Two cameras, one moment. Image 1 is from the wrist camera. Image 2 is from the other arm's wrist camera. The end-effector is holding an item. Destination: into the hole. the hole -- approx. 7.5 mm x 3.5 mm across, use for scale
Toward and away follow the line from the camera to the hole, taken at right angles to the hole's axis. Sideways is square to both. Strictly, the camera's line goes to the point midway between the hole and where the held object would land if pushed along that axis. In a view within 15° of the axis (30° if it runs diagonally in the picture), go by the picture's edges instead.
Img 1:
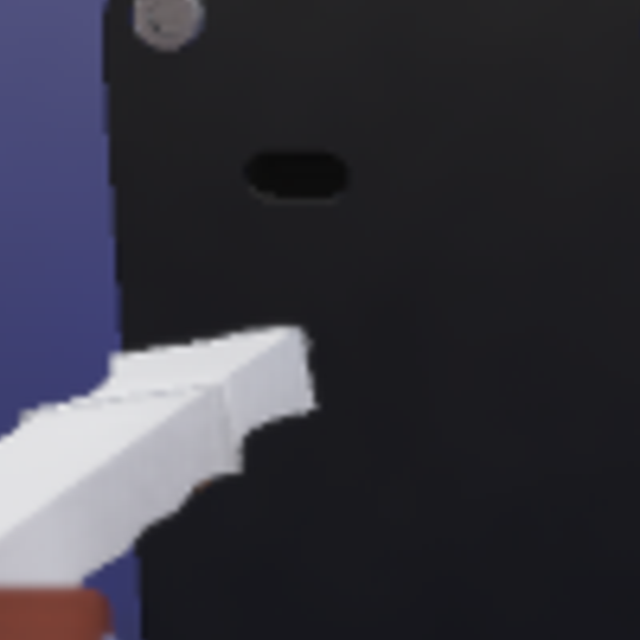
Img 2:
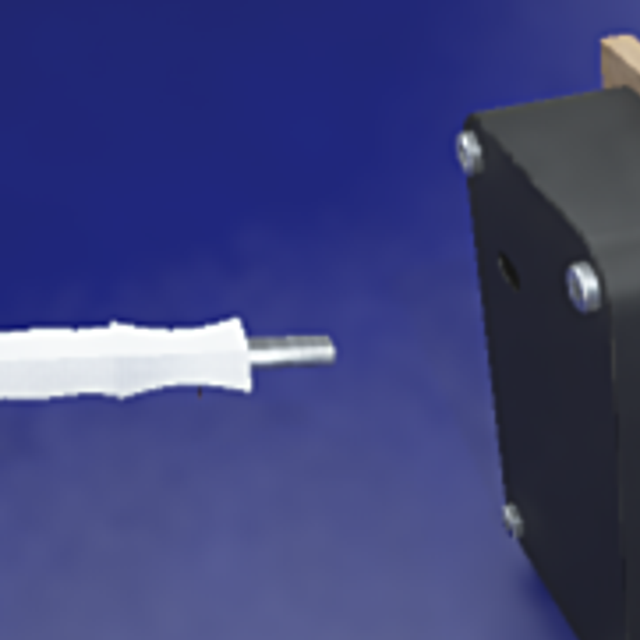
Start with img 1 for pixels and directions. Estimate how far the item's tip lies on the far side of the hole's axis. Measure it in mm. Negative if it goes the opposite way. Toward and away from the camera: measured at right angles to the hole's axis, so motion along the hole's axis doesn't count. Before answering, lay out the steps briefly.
Img 1: leading end at [263, 347], hole at [296, 176]
Img 2: leading end at [330, 350], hole at [509, 271]
Let g be the gap along the axis, d the offset away from img 1's camera, and s the offset to the right in img 1
s ≈ 3.8 mm
In img 1 it looks 10.6 mm out along the axis: 0.35 g + 0.93 d - 0.03 s = 10.6
In img 2 it looks 23.5 mm out along the axis: 0.96 g + 0.23 d - 0.13 s = 23.5
Solving: g = 24.4 mm, d = 2.3 mm
Answer: 2.3

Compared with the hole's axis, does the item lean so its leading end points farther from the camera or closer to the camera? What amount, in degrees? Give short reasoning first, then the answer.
Leading end at [263, 347]
30 mm back along its center line: [87, 470]
If it were straight, that would be at [152, 559]
The difference has a component of 41.4 px closer to the camera
At about 16.34 px/mm, that's 41.4 / 16.34 = 2.5 mm
Its back end leans asin(2.5 / 30) = 5° that way, so its leading end points farther from the camera
Answer: farther, 5 degrees

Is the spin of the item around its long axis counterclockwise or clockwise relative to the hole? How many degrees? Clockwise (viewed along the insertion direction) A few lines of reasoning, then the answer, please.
Across its leading end, its midline runs from [259, 328] to [267, 366]
Matched to the hole, that would run from [263, 328] to [262, 366]
So it's rolled about 12° counterclockwise
Answer: counterclockwise, 12 degrees

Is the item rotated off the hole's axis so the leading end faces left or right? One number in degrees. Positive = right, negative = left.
10
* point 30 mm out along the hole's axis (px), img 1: [208, 322]
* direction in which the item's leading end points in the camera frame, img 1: [0.26, -0.31, 0.92]
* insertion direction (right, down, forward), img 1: [0.15, -0.46, 0.87]
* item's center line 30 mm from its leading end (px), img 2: [58, 362]
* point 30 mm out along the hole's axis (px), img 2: [273, 325]
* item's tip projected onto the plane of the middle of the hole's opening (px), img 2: [517, 305]
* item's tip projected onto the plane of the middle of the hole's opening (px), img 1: [327, 226]

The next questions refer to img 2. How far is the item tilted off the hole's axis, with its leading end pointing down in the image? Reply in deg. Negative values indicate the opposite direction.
11

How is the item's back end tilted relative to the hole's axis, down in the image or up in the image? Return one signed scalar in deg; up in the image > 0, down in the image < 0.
11
